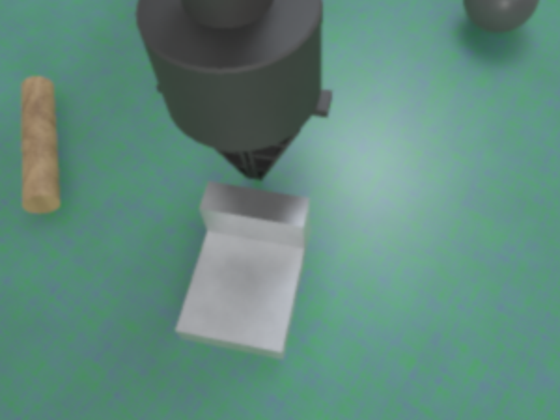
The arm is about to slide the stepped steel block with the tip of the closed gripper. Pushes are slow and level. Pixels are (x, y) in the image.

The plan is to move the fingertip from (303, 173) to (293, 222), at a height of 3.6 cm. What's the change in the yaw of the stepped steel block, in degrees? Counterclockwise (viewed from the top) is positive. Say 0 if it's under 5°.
-15

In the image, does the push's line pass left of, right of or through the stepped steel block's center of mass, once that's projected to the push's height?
Right of it

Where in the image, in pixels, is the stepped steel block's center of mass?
(250, 259)

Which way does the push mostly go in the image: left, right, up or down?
down
